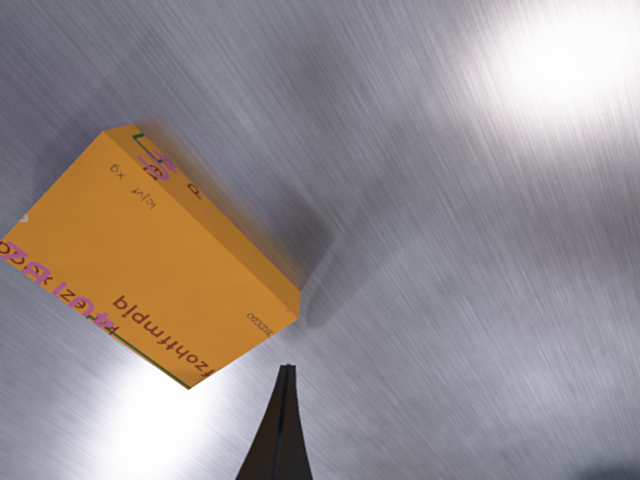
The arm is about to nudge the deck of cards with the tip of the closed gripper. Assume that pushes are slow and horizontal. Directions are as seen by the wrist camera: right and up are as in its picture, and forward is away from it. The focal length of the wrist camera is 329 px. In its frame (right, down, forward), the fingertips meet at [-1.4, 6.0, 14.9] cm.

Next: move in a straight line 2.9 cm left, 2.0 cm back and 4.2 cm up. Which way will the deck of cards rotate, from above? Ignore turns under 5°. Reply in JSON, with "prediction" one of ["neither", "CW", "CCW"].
{"prediction": "CCW"}

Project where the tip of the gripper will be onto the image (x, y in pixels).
[209, 286]

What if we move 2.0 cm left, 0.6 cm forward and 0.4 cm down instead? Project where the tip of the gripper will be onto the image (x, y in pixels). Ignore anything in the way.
[247, 376]

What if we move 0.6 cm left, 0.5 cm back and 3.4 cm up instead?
[273, 298]
